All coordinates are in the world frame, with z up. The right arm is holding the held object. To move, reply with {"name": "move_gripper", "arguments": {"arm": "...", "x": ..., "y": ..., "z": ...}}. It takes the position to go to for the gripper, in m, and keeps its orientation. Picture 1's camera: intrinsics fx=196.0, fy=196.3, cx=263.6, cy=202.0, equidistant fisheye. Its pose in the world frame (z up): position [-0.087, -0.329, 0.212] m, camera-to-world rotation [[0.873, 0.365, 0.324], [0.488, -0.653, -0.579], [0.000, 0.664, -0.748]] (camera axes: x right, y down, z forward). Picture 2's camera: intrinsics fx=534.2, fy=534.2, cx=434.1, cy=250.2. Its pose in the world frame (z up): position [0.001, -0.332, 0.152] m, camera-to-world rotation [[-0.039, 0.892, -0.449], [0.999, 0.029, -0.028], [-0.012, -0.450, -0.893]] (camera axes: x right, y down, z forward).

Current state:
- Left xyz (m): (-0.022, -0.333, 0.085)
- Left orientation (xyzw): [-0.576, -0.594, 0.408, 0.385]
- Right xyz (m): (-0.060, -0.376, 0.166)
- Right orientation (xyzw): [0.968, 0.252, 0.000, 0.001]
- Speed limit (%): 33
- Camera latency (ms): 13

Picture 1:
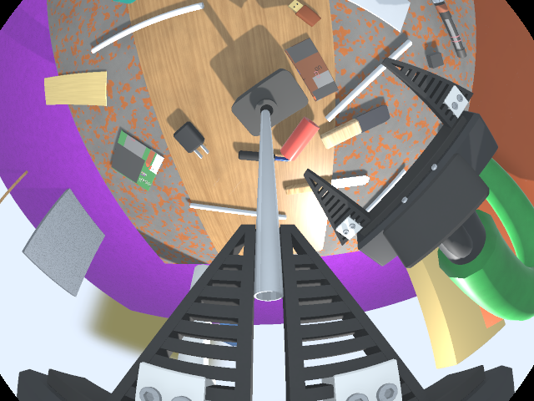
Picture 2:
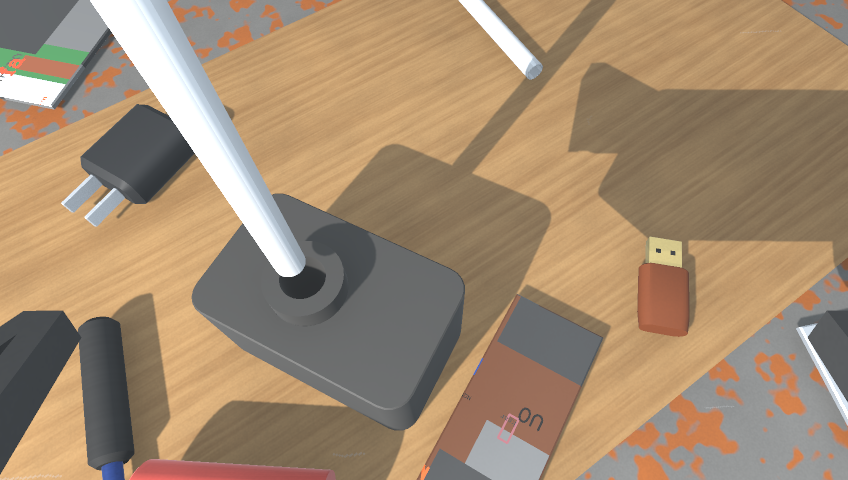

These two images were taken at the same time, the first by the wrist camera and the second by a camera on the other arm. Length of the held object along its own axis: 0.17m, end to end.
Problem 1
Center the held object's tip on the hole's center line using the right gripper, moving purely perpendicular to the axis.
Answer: {"name": "move_gripper", "arguments": {"arm": "right", "x": -0.059, "y": -0.374, "z": 0.166}}
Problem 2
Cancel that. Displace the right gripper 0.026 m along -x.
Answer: {"name": "move_gripper", "arguments": {"arm": "right", "x": -0.086, "y": -0.376, "z": 0.166}}
